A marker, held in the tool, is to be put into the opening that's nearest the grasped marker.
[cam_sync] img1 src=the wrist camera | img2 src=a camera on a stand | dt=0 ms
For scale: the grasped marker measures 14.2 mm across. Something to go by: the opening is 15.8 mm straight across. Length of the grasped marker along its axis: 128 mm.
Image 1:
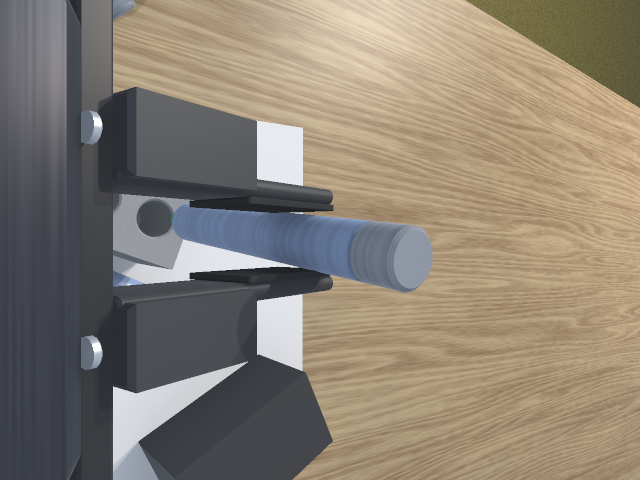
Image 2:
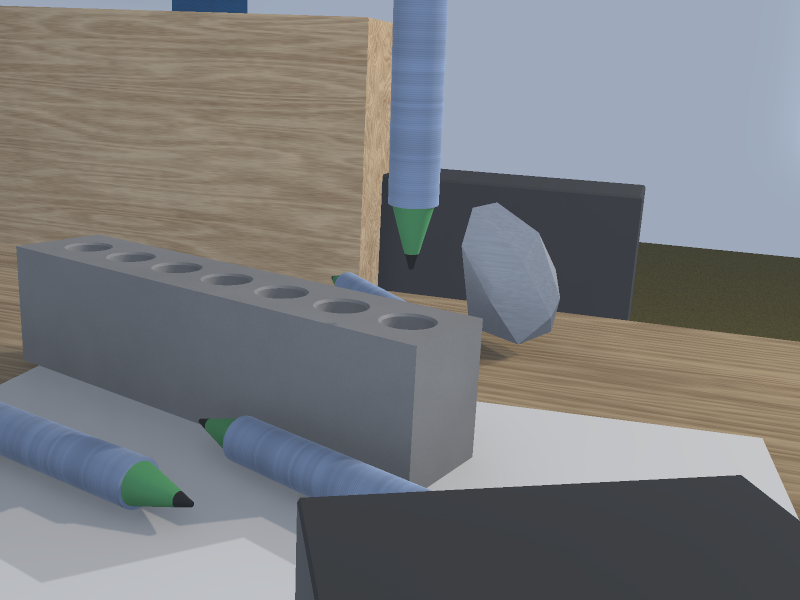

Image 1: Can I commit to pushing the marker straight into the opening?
Not yet. Swing the marker's rear end 4° toward the top of the picture, pivoting on its leading end. Then guide it straight in.
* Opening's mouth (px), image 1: (155, 218)
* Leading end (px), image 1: (170, 218)
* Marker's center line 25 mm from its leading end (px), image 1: (197, 223)
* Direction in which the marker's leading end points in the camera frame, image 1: [-0.63, -0.10, 0.77]
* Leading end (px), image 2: (411, 269)
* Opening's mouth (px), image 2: (407, 321)
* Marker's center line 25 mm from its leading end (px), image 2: (414, 182)
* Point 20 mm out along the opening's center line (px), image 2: (411, 253)
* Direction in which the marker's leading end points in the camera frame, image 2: [-0.03, 0.95, 0.32]
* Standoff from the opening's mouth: 15.5 mm
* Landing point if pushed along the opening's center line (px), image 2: (408, 321)
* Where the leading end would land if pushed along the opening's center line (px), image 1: (155, 218)
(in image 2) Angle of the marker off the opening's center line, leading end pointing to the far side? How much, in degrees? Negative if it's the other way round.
4
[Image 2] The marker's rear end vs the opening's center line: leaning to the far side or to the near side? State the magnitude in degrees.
4° to the near side
